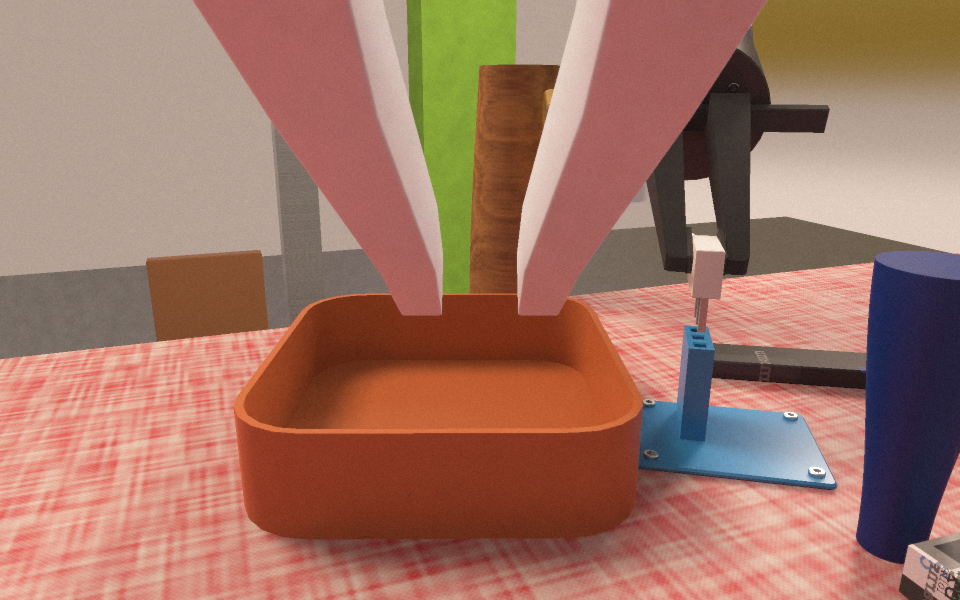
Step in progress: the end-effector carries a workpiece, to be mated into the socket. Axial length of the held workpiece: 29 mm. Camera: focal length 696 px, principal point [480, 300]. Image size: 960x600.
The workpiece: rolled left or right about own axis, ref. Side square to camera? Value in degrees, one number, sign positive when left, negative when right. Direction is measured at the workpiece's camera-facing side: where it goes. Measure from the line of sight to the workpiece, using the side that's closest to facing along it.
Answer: -6

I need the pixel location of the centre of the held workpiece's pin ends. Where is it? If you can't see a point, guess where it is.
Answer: [699, 323]

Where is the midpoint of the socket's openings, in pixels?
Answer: [698, 337]

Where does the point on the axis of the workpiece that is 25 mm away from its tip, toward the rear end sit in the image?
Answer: [706, 254]

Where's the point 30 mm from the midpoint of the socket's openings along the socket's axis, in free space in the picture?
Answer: [707, 254]

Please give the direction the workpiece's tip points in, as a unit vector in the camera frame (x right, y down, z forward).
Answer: [0.00, 0.96, 0.29]

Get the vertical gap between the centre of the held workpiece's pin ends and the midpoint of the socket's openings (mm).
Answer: 4.8 mm

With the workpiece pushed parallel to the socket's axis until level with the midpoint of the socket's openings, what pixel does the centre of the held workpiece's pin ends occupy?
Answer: [698, 336]
